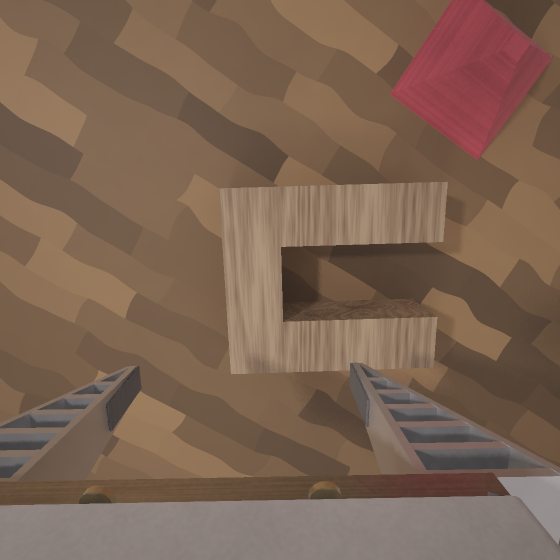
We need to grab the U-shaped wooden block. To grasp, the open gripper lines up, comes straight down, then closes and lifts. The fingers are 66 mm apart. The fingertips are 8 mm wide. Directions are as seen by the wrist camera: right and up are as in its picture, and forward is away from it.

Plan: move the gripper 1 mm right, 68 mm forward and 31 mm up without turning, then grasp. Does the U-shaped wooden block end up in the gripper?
Yes.
